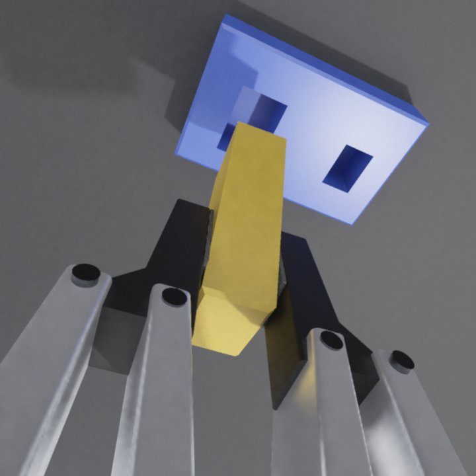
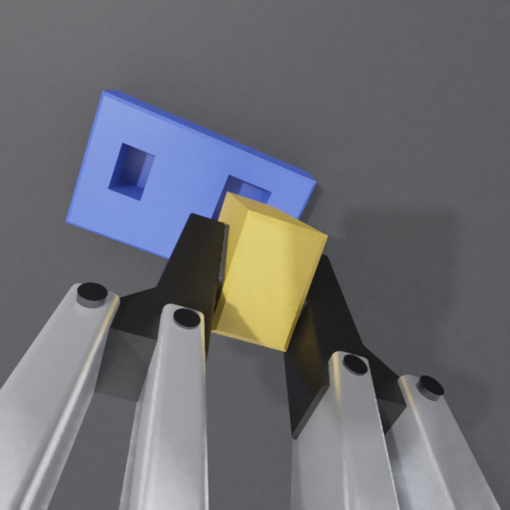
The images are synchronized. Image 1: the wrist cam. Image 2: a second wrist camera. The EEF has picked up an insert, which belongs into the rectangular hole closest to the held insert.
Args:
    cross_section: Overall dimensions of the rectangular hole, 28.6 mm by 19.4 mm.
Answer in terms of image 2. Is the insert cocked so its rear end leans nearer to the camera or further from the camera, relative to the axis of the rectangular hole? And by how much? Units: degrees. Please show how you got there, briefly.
Tip at [238, 233]
50 mm back along its center line: [256, 264]
If it were straight, that would be at [243, 298]
The difference has a component of 31.1 px nearer to the camera
At about 3.6 px/mm, that's 31.1 / 3.6 = 8.6 mm
Its rear end leans asin(8.6 / 50) = 10° that way, so its tip points further from the camera
=> 10 degrees nearer
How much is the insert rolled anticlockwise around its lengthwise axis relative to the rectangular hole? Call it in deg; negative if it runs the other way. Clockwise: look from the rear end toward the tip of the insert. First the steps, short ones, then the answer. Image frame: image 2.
Across its tip, its midline runs from [228, 264] to [249, 202]
Matched to the rectangular hole, that would run from [226, 264] to [251, 202]
So it's rolled about 4° anticlockwise
=> 4
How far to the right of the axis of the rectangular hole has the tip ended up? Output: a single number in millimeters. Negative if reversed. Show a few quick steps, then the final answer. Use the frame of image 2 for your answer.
Tip at [238, 233], rectangular hole at [237, 214]
Gap along the axis ≈ 26.9 mm
Pushed straight in, it lands at [237, 212]
Its miss has a component of 0.1 px to the left
Scale that way ≈ 2.37 px/mm
Offset = 0.1 / 2.37 = 0.0 mm
=> 0.0
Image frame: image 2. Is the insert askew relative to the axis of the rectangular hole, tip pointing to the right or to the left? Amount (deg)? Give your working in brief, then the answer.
Tip at [238, 233]
50 mm back along its center line: [256, 264]
If it were straight, that would be at [243, 298]
The difference has a component of 15.8 px to the right
At about 3.98 px/mm, that's 15.8 / 3.98 = 4.0 mm
Its rear end leans asin(4.0 / 50) = 5° that way, so its tip points to the left
=> 5 degrees left
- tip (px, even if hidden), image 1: [249, 158]
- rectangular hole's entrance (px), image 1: [250, 127]
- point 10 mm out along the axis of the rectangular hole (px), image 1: [250, 137]
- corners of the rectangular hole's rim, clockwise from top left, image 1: [243, 85], [288, 105], [257, 165], [216, 148]
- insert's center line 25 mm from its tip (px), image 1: [241, 205]
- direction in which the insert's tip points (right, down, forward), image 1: [0.12, -0.73, 0.67]
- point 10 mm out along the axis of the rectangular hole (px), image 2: [237, 221]
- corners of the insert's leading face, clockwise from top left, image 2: [229, 195], [268, 208], [247, 270], [208, 259]
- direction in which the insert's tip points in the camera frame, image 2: [-0.12, -0.20, 0.97]
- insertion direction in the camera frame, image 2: [-0.05, -0.37, 0.93]
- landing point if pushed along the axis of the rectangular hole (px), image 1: [251, 129]
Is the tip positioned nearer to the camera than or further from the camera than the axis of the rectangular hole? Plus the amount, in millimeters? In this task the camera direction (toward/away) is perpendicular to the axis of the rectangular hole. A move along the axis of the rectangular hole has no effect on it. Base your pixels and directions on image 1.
0.6 mm further
